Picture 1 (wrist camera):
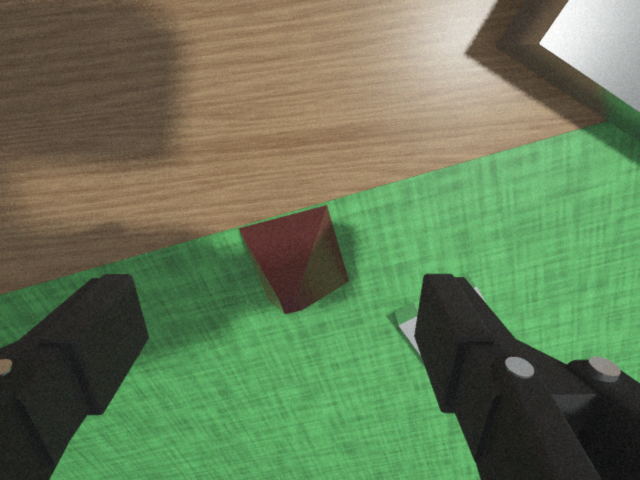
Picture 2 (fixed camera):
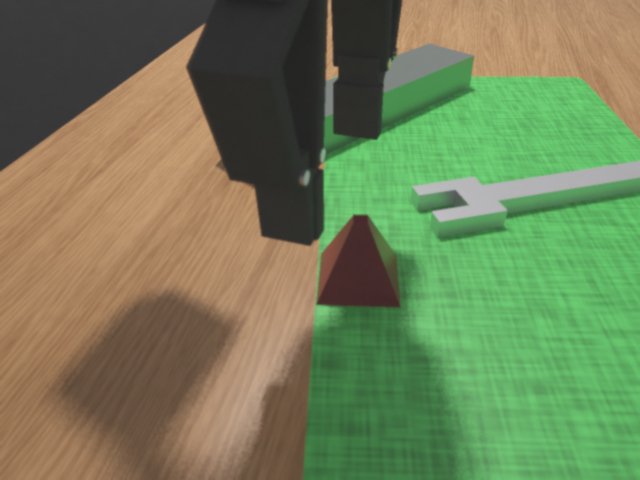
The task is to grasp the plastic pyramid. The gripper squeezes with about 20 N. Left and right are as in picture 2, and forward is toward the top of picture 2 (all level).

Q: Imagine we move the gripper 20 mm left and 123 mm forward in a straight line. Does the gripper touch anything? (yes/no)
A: no
